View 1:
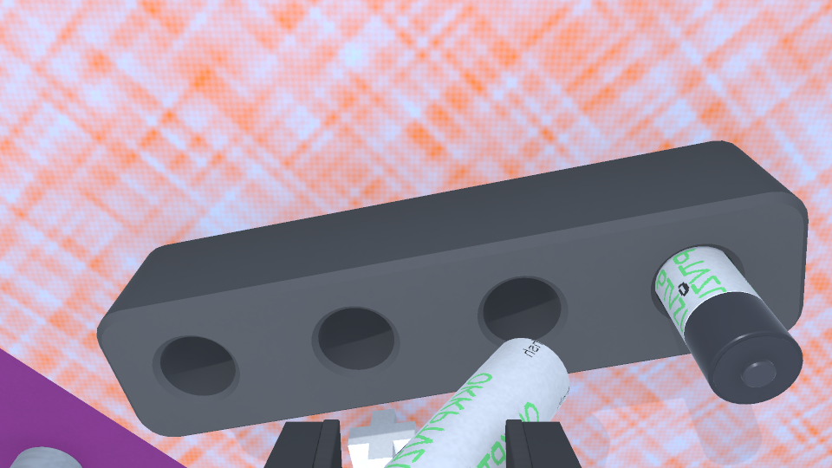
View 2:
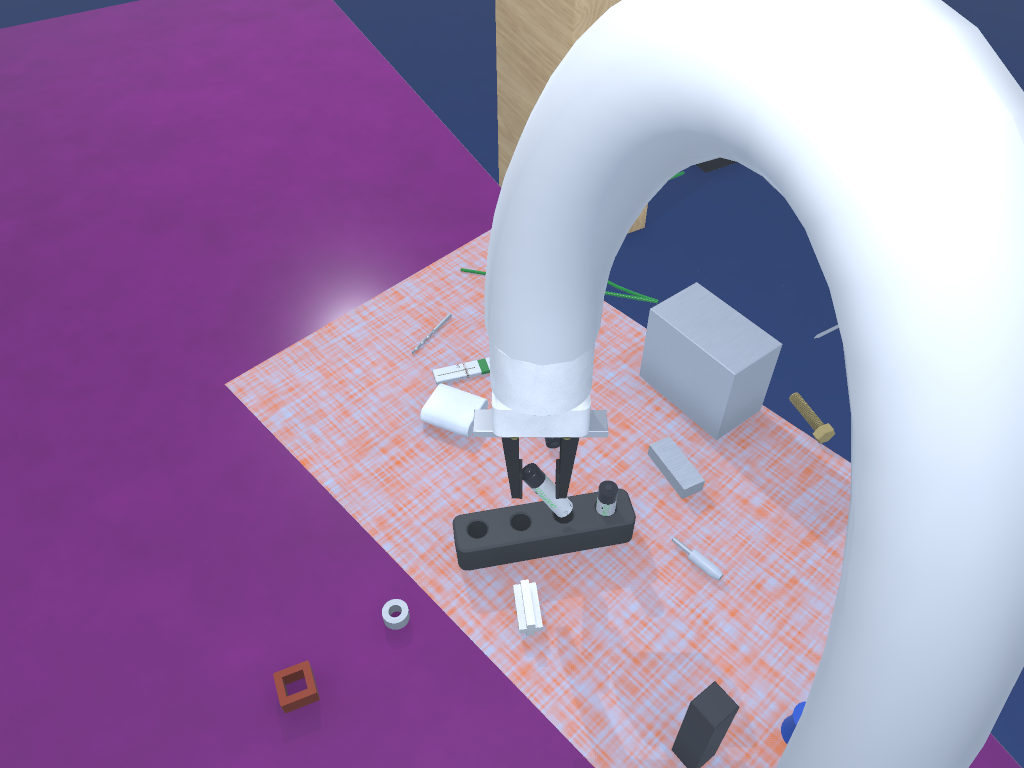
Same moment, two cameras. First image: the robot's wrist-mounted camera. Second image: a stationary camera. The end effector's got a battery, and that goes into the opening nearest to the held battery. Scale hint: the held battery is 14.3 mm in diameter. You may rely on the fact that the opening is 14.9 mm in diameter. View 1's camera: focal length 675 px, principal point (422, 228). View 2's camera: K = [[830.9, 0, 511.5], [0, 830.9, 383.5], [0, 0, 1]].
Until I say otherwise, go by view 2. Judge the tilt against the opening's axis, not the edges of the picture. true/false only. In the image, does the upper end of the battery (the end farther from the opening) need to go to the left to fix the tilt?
false
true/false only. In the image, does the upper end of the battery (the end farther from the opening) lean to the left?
true
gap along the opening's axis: 12.5 mm
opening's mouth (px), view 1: (522, 314)
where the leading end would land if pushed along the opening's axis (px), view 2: (563, 518)
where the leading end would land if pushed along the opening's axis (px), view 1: (522, 331)
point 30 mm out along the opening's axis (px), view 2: (565, 491)
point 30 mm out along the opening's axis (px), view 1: (549, 428)
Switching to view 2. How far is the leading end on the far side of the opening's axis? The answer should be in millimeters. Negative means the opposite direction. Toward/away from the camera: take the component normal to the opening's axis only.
-3.9
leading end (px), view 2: (564, 509)
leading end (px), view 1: (531, 373)
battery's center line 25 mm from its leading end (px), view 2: (547, 490)
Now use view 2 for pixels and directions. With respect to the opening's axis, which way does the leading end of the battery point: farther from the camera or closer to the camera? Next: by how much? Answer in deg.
1 degree closer
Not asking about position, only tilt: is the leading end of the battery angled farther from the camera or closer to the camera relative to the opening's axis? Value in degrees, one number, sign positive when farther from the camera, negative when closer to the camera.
-1
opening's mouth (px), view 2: (563, 514)
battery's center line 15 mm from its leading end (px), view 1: (492, 420)
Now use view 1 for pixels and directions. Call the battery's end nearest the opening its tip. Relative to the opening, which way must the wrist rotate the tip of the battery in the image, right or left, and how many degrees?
Left, 30 degrees
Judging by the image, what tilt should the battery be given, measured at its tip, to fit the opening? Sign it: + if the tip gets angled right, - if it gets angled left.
-30°
